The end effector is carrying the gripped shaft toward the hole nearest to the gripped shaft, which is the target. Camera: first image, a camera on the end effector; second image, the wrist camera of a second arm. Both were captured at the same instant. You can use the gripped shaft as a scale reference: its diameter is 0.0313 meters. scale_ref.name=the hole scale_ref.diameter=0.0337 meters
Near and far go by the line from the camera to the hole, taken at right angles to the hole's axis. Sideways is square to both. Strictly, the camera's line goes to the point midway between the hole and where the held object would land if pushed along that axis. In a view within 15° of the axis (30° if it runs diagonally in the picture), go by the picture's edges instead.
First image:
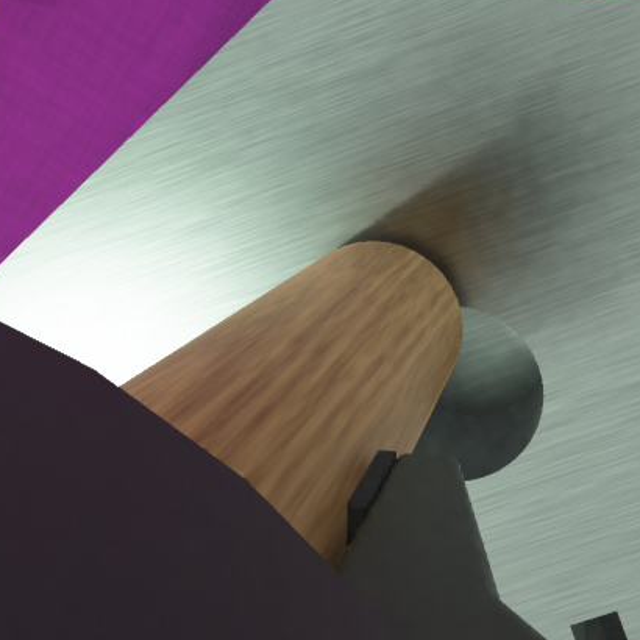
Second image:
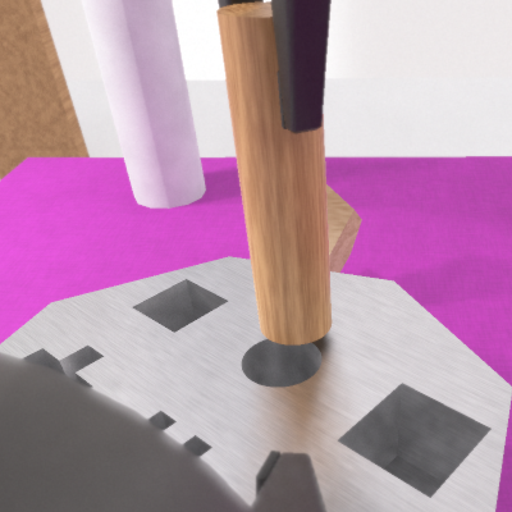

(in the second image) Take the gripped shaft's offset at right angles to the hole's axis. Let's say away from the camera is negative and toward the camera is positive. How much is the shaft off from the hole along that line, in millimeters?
-17.4 mm
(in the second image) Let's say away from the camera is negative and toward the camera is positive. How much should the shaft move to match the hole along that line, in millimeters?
+17.4 mm
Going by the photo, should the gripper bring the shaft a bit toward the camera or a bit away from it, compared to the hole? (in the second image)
A bit toward the camera, 17.4 mm.
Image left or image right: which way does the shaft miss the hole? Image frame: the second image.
Image right
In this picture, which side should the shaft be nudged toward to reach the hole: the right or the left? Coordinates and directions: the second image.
It should be nudged toward the left.
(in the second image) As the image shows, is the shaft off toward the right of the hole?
Yes
